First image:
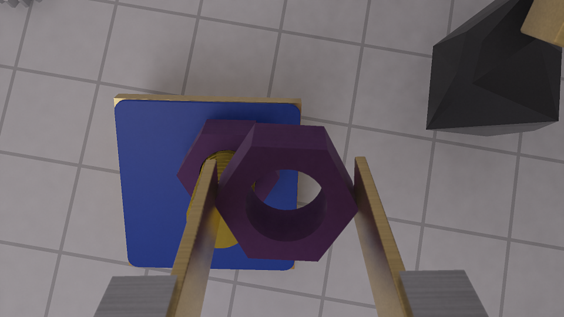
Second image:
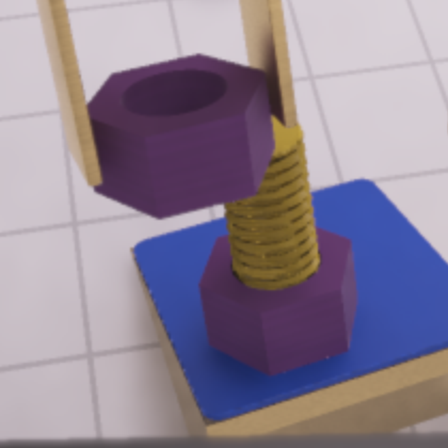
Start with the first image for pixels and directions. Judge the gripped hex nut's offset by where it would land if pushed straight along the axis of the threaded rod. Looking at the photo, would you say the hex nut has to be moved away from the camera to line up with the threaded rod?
Yes

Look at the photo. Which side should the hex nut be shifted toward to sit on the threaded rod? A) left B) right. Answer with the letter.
A

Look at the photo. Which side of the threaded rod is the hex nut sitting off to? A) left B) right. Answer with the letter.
B
